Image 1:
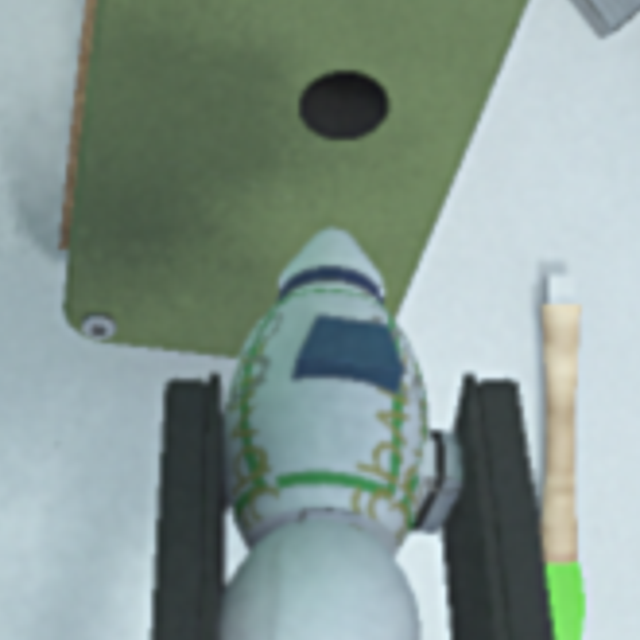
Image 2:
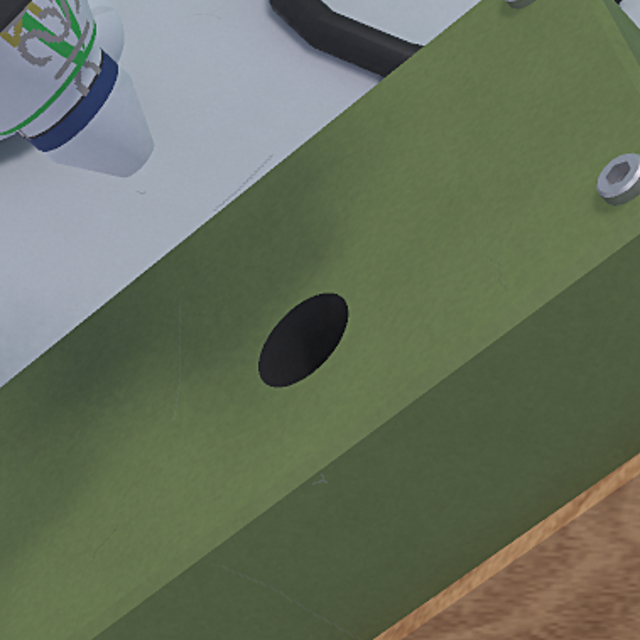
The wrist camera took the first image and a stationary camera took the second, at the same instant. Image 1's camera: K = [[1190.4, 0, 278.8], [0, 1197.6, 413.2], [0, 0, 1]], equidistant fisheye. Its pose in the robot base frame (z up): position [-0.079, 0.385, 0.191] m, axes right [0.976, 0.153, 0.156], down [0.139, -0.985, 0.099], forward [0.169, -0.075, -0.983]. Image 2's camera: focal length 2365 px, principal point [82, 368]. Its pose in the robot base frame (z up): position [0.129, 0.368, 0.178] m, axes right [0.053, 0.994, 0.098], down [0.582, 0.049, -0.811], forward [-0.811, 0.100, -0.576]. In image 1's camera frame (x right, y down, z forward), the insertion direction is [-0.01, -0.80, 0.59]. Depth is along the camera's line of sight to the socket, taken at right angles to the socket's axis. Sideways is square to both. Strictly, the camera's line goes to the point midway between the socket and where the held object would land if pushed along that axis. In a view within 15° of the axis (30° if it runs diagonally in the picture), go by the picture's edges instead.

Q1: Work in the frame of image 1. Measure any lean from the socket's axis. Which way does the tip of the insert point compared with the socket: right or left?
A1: Right
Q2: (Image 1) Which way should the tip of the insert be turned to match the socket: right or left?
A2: Left
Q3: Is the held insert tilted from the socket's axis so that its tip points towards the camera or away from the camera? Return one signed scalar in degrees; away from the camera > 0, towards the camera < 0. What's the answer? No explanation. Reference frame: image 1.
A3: -1.0
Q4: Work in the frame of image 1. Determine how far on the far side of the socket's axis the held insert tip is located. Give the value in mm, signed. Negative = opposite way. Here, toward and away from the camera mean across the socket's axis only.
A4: -2.0
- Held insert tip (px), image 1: [332, 243]
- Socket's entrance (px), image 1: [344, 106]
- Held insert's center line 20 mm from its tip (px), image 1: [327, 401]
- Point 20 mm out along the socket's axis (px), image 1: [352, 224]
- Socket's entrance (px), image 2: [302, 339]
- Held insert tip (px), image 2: [137, 158]
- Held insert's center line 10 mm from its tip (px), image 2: [58, 89]
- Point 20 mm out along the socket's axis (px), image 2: [163, 213]
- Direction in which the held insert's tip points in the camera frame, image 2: [0.70, 0.58, 0.42]
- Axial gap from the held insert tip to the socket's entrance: 24.7 mm
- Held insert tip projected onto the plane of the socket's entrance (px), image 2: [308, 315]
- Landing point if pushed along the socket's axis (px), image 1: [324, 94]
